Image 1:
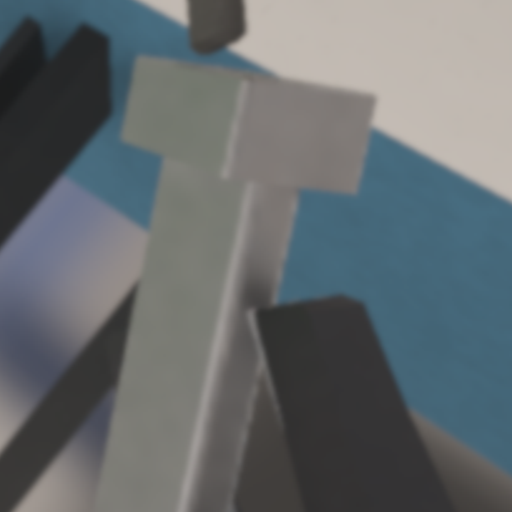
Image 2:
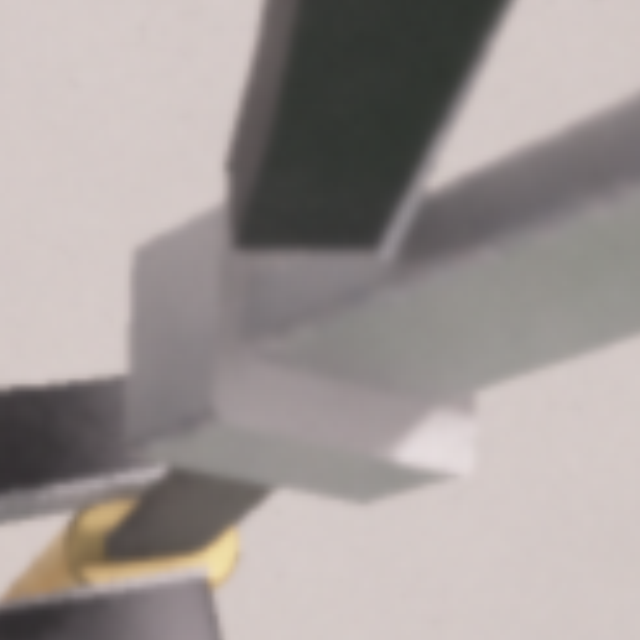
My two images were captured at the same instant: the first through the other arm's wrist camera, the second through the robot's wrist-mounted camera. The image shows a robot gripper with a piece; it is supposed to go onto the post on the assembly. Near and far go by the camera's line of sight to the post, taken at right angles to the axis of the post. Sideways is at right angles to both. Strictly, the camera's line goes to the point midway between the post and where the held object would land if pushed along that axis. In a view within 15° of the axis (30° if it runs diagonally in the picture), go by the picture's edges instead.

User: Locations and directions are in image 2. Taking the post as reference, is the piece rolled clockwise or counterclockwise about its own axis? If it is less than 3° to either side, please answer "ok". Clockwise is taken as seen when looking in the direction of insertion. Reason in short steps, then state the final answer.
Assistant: Across its leading end, its midline runs from (248, 483) to (256, 275)
Matched to the post, that would run from (265, 484) to (240, 273)
So it's rolled about 11° clockwise
=> clockwise

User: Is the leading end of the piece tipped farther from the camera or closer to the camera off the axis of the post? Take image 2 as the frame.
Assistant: closer

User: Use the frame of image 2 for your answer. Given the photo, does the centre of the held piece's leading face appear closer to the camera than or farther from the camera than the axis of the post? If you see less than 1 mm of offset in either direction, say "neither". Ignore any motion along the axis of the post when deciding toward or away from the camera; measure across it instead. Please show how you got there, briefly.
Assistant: Image 2: leading end at (252, 378), post at (306, 399)
Image 1: leading end at (247, 73), post at (218, 48)
Let g be the gap along the axis, d the offset away from image 2's camera, and s the offset downward in image 2
s ≈ -3.1 mm
In image 2 it looks -1.3 mm out along the axis: 0.53 g + 0.85 d + 0.02 s = -1.3
In image 1 it looks 2.5 mm out along the axis: 0.98 g + 0.18 d + 0.04 s = 2.5
Solving: g = 3.3 mm, d = -3.5 mm
=> closer

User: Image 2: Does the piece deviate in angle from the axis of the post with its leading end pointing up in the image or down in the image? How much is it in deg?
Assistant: 16° up

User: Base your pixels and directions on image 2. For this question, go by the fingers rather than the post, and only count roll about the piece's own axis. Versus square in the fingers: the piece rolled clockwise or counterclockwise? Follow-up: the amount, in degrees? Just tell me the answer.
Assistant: 4° clockwise
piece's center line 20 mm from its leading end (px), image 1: (203, 287)
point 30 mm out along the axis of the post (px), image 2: (576, 144)
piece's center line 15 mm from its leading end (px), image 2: (440, 303)
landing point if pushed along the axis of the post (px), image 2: (231, 400)
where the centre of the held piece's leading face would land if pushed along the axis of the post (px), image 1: (245, 37)
